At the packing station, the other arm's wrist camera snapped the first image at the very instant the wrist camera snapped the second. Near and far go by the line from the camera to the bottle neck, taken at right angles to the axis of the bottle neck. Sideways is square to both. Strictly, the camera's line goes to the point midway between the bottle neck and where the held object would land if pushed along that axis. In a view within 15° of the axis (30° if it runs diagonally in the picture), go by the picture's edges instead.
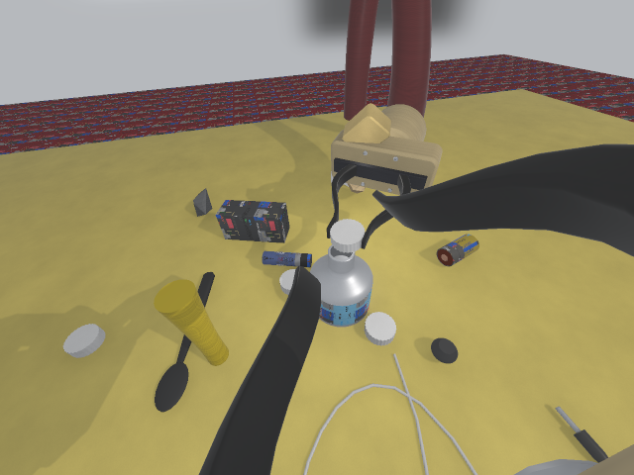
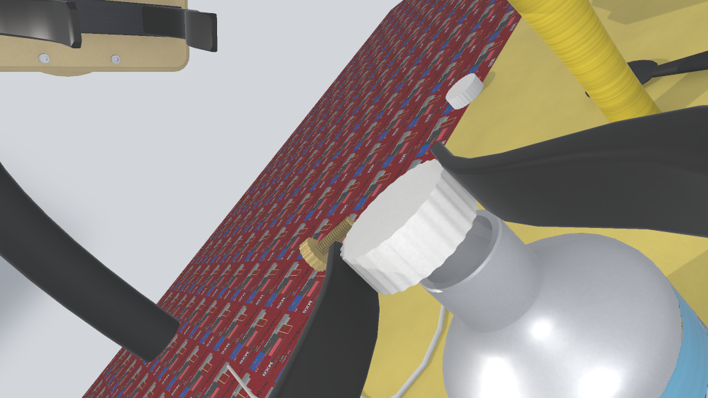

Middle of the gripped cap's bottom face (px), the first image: (347,239)
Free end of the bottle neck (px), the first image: (341,251)
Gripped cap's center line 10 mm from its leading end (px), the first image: (347,232)
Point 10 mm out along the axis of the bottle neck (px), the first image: (341,244)
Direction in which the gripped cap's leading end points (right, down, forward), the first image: [0.10, 0.66, 0.74]
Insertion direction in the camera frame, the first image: [0.04, 0.74, 0.67]
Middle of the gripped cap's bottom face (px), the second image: (423,241)
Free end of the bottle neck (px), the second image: (456,248)
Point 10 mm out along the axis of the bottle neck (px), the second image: (431,223)
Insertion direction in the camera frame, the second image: [0.69, 0.64, 0.33]
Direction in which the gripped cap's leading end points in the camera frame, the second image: [0.69, 0.69, 0.21]
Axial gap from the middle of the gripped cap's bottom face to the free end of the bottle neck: 11.4 mm
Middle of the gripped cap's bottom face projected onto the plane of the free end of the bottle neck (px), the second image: (453,270)
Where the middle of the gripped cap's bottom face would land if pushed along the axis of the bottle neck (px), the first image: (347,247)

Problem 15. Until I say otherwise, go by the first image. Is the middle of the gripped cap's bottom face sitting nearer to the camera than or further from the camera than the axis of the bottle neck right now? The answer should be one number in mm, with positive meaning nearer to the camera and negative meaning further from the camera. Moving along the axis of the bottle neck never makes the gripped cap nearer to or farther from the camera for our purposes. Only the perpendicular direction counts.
-5.1

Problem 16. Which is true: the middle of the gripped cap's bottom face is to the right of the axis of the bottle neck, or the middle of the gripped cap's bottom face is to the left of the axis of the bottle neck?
Right

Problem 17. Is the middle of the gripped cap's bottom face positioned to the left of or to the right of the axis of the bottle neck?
Right

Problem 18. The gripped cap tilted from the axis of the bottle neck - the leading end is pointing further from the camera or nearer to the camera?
Further

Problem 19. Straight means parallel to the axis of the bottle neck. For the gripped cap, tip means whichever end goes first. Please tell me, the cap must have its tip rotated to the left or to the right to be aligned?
To the left.

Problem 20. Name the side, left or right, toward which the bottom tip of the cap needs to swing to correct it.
left

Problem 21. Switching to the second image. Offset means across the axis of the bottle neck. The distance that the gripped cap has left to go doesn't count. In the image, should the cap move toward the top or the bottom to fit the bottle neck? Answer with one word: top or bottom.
top

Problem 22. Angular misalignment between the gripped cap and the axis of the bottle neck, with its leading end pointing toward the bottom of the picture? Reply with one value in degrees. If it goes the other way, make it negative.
+2

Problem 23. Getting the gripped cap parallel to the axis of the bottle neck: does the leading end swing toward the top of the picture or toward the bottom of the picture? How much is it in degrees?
2° up
